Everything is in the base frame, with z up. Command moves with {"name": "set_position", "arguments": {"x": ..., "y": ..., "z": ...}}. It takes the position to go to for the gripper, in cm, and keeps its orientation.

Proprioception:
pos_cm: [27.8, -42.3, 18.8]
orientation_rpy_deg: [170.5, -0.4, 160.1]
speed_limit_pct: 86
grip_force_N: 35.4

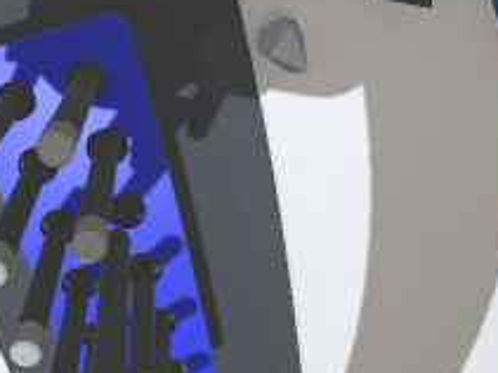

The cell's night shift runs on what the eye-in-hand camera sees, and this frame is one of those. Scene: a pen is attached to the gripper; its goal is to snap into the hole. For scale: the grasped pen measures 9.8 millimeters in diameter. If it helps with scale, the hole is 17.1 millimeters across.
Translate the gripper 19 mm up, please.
{"name": "set_position", "arguments": {"x": 27.8, "y": -42.3, "z": 20.7}}

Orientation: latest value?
[170.5, -0.4, 160.1]
